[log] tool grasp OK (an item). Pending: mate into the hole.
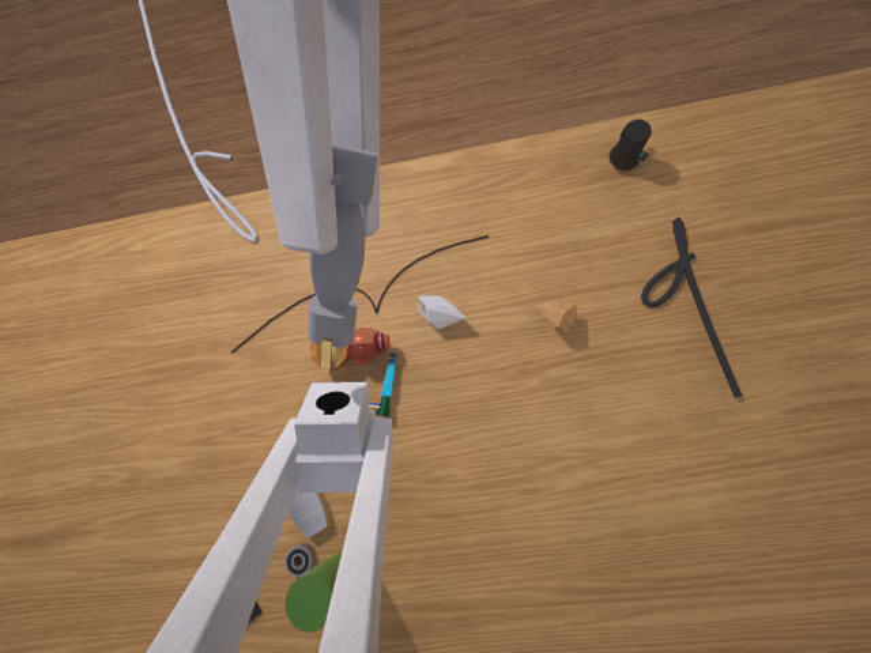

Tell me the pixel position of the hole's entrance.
(333, 401)

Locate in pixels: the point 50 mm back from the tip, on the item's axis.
(340, 207)

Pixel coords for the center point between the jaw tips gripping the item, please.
(334, 241)

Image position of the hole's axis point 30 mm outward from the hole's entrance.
(321, 312)

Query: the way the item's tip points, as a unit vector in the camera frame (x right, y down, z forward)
[-0.21, 0.76, 0.61]

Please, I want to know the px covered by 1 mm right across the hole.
3.4

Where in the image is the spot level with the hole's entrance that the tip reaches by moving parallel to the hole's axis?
(333, 392)

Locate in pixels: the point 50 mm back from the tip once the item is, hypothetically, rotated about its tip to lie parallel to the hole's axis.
(308, 190)

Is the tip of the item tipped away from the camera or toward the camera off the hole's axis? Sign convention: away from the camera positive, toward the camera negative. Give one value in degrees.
16

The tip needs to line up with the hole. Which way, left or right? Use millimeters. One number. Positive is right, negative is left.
-0.5

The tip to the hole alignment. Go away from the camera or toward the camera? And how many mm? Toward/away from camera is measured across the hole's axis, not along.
toward, 4.4 mm

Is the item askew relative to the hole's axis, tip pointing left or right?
left

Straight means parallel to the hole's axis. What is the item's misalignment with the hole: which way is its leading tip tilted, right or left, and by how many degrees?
Left, 8 degrees
